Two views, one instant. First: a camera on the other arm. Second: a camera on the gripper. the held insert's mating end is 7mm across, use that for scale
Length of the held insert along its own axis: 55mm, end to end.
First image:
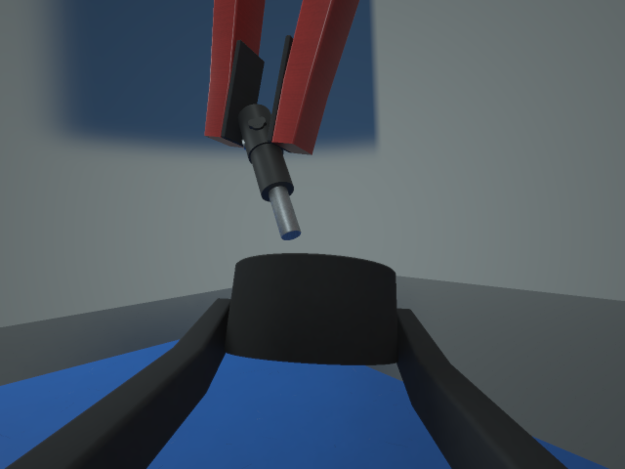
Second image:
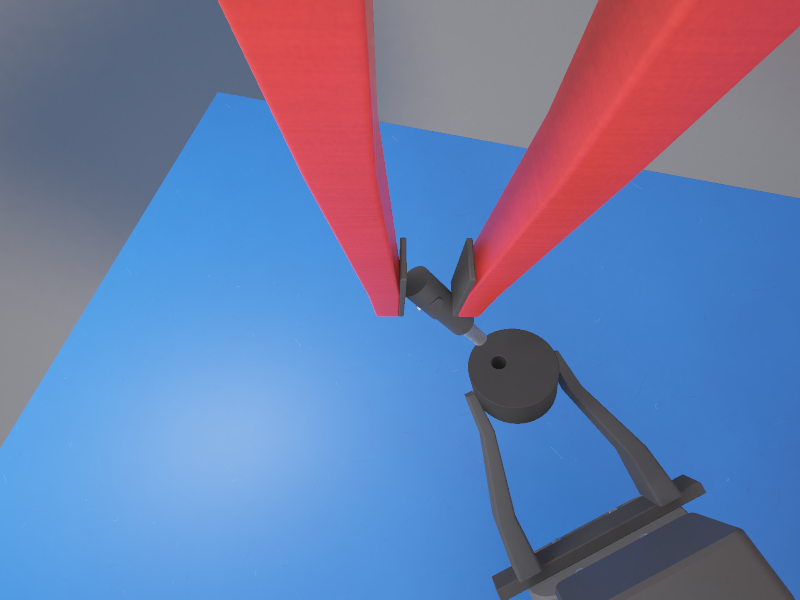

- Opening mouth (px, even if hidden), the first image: (299, 274)
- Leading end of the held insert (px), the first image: (291, 235)
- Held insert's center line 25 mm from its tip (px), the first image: (272, 176)
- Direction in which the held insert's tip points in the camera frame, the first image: [0.30, 0.86, -0.40]
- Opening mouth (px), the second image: (498, 362)
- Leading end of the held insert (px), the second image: (480, 339)
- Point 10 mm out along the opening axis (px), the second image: (497, 352)
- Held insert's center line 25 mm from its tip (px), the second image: (453, 315)
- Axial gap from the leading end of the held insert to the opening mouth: 14.0 mm
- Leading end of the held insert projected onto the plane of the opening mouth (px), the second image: (483, 353)
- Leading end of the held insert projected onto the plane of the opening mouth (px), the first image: (288, 277)
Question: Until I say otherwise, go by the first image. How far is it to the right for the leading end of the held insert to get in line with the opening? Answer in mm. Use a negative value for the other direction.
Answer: +3.4
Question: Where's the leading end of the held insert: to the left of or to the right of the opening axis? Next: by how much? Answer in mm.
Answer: Left, 3.4 mm
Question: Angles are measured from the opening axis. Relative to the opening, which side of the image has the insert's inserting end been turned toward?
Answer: Right
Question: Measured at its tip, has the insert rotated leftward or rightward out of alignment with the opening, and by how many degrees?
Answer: Rightward, 19.9°
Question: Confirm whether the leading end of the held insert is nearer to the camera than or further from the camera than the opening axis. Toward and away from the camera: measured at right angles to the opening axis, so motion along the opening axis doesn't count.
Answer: Further
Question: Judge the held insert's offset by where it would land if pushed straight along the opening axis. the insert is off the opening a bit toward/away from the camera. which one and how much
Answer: away, 8.4 mm
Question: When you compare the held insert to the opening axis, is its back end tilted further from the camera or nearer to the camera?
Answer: Further
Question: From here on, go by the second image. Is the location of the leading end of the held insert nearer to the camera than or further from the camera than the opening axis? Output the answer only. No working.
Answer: Further
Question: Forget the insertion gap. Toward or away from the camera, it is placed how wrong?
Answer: Too far away from the camera
